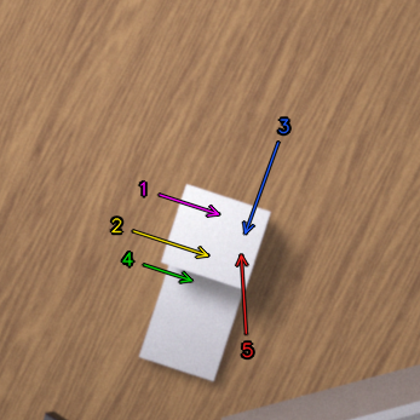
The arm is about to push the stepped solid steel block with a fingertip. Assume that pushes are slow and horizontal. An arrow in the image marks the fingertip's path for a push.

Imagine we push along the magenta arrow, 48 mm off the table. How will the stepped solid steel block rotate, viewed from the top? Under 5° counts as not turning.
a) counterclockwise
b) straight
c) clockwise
c
